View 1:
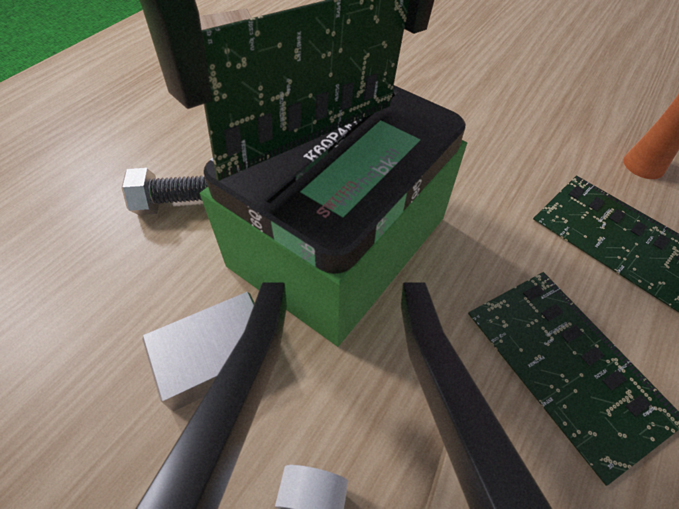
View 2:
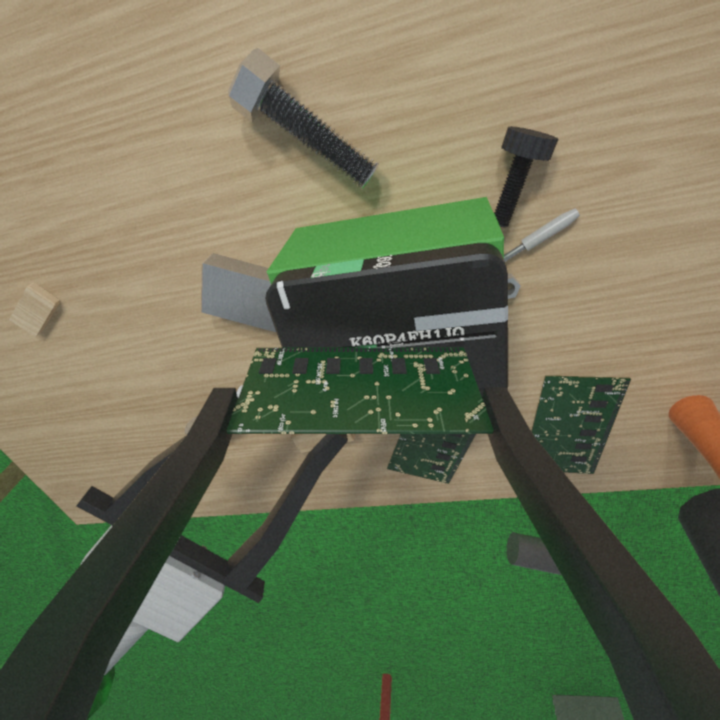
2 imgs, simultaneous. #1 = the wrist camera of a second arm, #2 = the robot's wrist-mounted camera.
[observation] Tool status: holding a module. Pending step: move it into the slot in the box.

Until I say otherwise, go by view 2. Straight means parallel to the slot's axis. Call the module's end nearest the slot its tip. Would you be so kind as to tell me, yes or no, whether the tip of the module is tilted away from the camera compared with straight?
Yes
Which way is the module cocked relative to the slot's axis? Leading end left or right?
Left
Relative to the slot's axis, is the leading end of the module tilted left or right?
Left
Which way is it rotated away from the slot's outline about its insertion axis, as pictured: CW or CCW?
CW
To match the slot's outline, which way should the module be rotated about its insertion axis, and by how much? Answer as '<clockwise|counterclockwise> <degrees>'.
counterclockwise 11
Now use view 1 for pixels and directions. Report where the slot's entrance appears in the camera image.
[339, 140]
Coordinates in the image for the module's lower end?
[313, 138]
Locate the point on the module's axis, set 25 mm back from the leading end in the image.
[315, 84]
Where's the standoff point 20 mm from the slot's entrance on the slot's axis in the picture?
[339, 102]
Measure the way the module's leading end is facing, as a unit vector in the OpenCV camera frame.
[-0.09, 0.65, 0.76]
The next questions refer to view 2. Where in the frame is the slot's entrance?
[390, 344]
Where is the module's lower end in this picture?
[360, 348]
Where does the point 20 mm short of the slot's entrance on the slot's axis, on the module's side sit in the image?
[387, 370]
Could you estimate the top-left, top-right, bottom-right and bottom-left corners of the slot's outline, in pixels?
[298, 352], [490, 332], [490, 336], [299, 355]
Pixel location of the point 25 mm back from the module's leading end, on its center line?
[360, 381]
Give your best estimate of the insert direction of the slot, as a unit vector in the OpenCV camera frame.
[0.11, -0.58, 0.80]
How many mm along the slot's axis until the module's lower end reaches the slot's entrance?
7.2 mm
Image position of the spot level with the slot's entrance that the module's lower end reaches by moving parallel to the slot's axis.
[361, 340]
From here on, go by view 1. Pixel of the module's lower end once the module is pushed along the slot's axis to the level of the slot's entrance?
[313, 151]
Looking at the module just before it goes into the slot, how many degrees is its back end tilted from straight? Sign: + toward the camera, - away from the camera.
-5°
